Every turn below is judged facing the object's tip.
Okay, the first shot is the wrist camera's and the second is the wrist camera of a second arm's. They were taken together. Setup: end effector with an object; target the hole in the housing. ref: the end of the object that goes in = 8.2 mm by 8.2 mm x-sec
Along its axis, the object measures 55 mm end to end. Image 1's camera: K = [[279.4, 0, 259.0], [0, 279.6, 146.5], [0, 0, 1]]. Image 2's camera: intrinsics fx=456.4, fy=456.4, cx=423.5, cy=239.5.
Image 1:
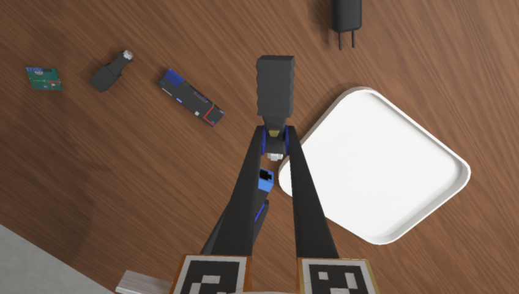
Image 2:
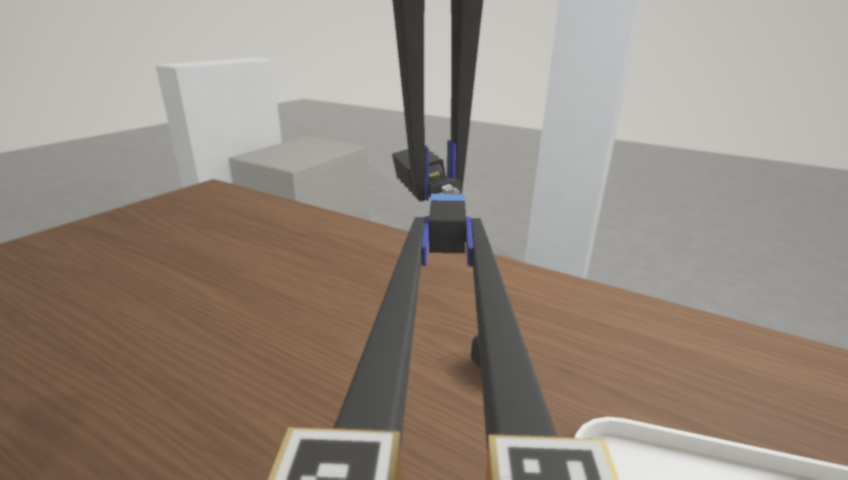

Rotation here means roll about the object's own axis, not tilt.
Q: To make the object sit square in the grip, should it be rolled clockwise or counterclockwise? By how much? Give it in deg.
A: Clockwise, 10°
